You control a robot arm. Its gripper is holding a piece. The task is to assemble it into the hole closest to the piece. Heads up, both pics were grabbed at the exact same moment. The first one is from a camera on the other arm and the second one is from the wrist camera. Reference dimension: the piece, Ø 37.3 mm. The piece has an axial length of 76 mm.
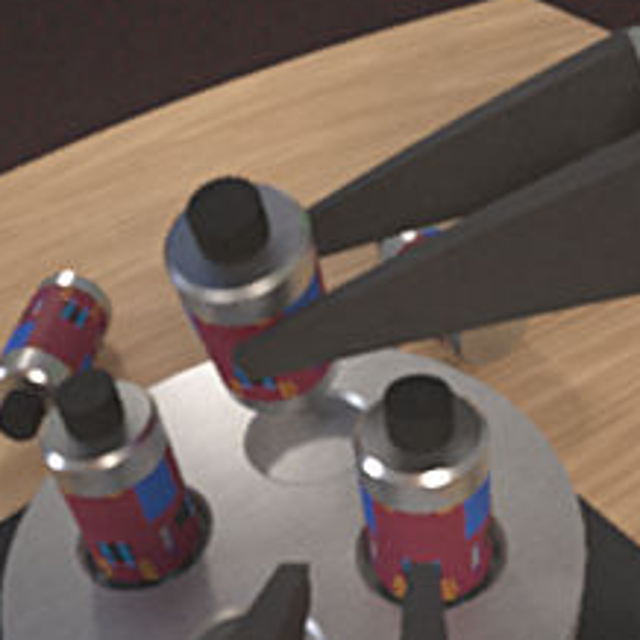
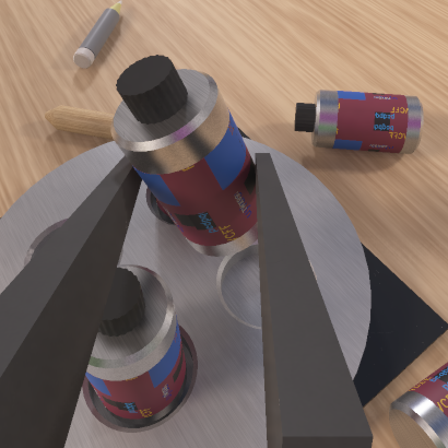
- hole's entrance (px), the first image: (310, 433)
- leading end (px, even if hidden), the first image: (281, 362)
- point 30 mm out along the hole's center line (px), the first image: (297, 370)
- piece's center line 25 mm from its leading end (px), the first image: (264, 318)
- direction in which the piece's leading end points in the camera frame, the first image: [0.04, 0.33, 0.94]
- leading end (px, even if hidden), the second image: (229, 218)
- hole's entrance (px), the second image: (266, 280)
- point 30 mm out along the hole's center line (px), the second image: (269, 245)
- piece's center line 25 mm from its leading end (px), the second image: (206, 180)
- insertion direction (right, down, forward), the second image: [0.00, 0.70, 0.71]
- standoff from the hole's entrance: 49 mm
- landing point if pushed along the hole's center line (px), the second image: (230, 278)
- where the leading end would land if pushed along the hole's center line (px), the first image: (304, 469)

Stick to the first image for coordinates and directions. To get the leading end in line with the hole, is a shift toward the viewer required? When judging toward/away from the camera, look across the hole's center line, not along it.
no

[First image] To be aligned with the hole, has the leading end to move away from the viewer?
yes

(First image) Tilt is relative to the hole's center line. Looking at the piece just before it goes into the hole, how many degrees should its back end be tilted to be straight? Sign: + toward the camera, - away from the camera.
-18°

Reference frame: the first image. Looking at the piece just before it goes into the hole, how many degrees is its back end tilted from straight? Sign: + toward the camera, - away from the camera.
+18°

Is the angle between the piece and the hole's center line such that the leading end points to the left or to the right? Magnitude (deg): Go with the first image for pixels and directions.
right, 4°

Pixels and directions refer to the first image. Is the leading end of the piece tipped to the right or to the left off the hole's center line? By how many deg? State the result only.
right, 4°

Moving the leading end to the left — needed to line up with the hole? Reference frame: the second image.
no

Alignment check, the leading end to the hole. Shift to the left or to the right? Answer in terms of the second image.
right
